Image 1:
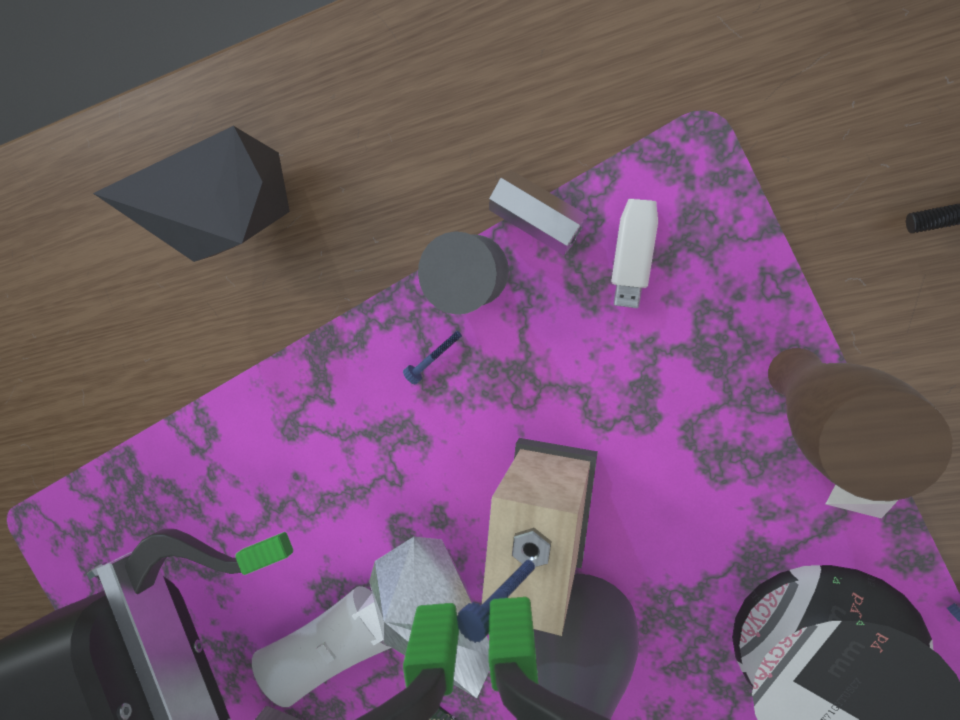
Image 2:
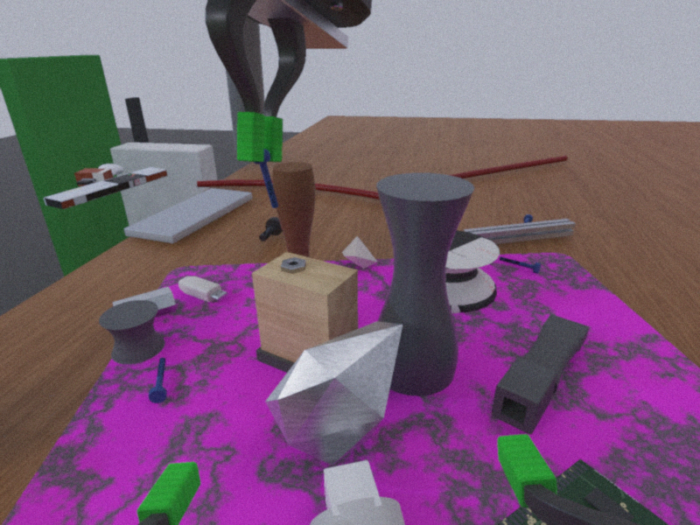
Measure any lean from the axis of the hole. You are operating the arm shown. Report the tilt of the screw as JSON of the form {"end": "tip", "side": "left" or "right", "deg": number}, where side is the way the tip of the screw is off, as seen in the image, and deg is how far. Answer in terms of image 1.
{"end": "tip", "side": "right", "deg": 16}
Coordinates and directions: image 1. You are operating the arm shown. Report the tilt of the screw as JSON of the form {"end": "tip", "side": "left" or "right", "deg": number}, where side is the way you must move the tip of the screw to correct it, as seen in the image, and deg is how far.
{"end": "tip", "side": "left", "deg": 16}
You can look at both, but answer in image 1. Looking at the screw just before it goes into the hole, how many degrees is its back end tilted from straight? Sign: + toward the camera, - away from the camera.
-6°
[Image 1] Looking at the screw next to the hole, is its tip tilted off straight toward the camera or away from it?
Its tip is tilted off toward the camera.
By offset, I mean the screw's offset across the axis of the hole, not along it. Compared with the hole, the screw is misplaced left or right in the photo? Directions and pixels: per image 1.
Right
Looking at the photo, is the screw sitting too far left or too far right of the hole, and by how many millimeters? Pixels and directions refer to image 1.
Too far right, 1.1 mm
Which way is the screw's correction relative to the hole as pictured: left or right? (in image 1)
Left
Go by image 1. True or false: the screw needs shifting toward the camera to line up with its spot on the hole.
False
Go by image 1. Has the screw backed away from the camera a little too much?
No
